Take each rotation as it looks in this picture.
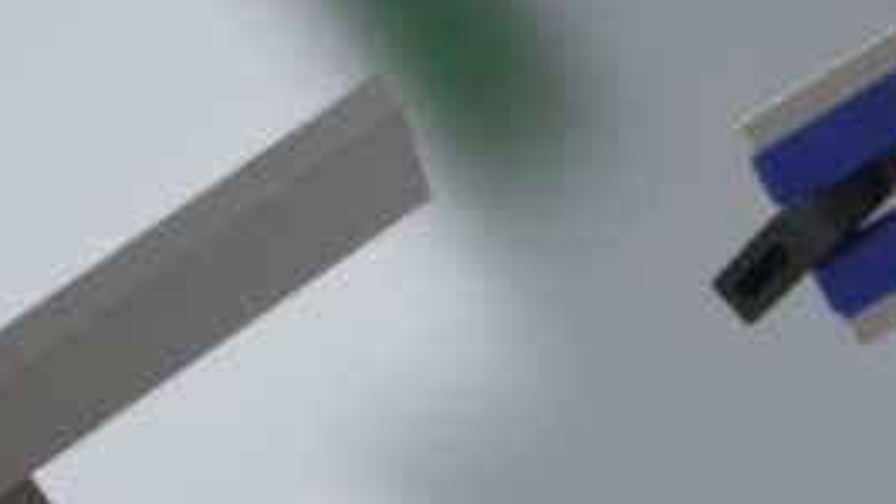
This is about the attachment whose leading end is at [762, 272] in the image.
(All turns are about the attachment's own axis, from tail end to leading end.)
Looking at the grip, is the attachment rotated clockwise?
No
